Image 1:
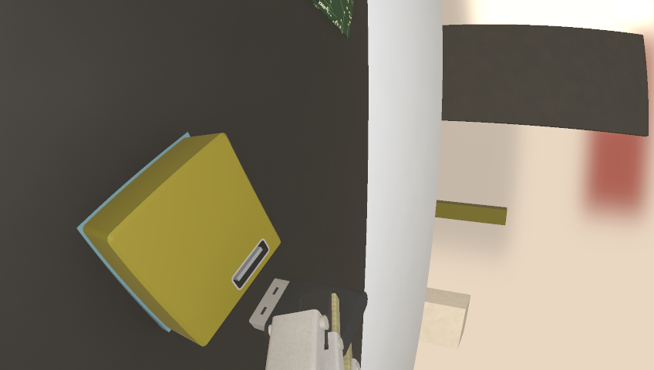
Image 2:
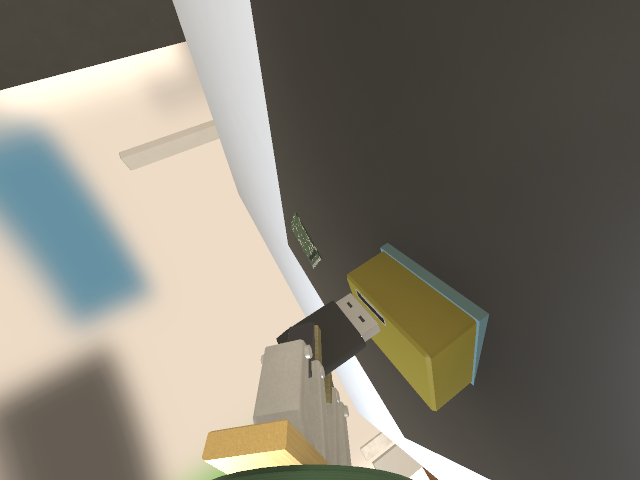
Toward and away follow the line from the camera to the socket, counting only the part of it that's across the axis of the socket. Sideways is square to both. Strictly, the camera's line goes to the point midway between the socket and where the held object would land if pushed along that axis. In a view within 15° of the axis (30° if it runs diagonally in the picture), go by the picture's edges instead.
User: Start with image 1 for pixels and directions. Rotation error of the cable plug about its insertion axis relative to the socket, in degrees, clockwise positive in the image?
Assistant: -3.0
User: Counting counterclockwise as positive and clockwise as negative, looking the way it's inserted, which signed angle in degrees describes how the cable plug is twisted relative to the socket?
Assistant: 3.0°
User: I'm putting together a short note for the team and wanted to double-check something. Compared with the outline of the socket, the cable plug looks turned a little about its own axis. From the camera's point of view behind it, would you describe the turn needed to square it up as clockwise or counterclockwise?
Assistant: Clockwise
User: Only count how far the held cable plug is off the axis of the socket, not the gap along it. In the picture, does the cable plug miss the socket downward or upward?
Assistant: It misses downward in the picture.
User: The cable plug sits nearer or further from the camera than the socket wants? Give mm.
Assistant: Further, 7 mm.
